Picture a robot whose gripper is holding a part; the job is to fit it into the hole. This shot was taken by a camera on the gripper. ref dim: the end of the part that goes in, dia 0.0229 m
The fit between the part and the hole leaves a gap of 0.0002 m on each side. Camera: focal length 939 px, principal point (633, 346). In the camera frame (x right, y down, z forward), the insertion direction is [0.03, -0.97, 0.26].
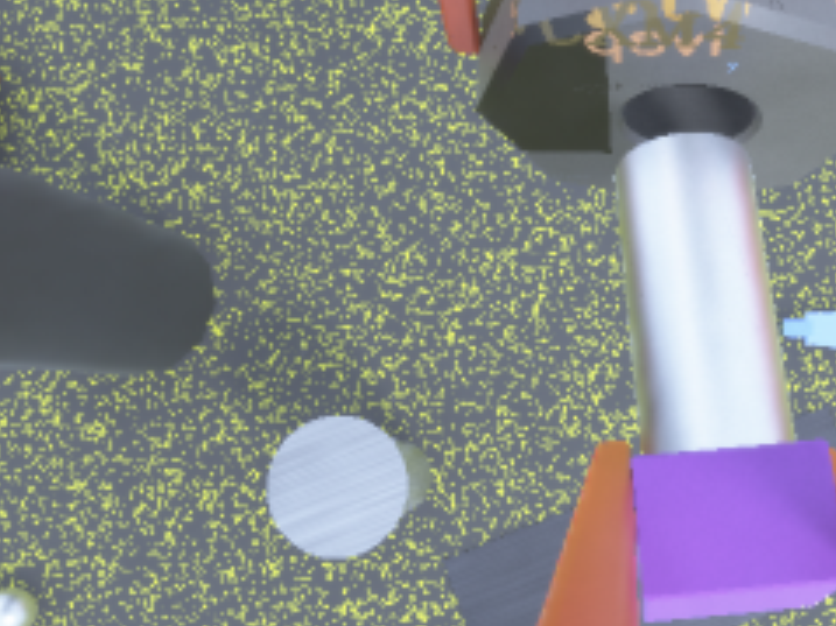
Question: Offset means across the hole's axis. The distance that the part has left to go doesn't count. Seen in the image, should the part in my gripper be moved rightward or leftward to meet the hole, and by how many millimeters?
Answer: Rightward, 1 mm
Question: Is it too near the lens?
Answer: Yes
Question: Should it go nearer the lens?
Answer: No
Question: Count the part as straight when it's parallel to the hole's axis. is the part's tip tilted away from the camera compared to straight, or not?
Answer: yes
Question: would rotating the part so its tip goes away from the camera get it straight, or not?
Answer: no
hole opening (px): (688, 122)
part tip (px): (682, 172)
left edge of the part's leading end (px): (614, 179)
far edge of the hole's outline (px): (688, 152)
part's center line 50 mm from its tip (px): (719, 461)
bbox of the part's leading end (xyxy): [614, 132, 750, 208]
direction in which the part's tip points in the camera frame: [-0.09, -0.92, 0.38]
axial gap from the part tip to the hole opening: 12 mm
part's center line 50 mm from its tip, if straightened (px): (678, 470)
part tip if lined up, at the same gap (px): (687, 185)
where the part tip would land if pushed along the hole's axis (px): (683, 107)
